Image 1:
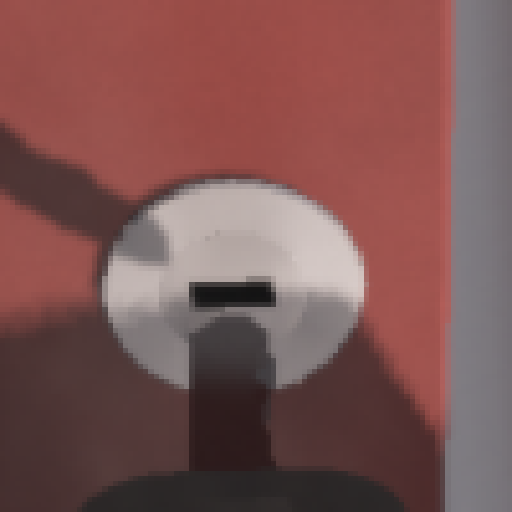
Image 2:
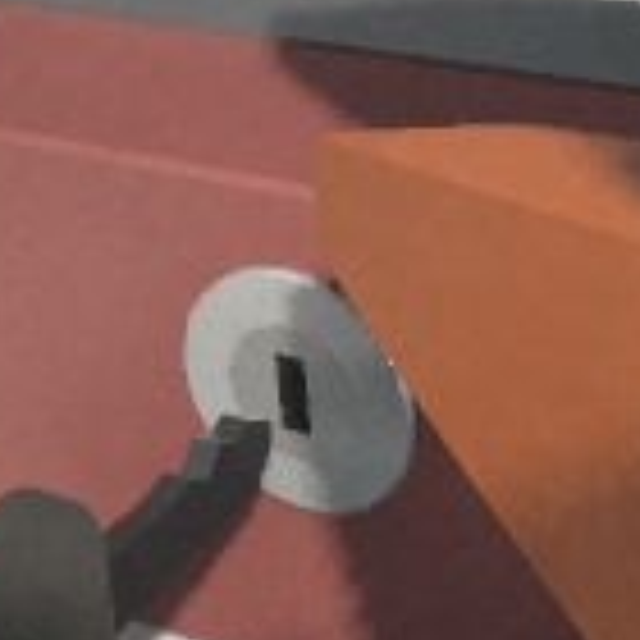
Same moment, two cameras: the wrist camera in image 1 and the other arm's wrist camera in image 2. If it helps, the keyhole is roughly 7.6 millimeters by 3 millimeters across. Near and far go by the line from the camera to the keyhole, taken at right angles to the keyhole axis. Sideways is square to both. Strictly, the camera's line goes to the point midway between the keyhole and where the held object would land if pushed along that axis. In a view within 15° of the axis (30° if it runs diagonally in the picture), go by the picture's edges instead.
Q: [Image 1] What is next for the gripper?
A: It's lined up and straight, so guide it straight in.
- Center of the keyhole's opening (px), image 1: [232, 294]
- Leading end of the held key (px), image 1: [233, 327]
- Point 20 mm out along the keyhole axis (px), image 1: [237, 415]
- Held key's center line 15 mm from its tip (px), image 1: [236, 422]
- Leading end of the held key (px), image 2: [258, 429]
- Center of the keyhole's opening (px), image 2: [293, 394]
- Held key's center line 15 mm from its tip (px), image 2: [160, 526]
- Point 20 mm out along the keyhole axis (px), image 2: [167, 518]
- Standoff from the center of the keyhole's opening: 6 mm
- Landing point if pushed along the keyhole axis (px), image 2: [293, 394]
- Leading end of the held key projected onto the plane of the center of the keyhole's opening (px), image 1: [232, 294]
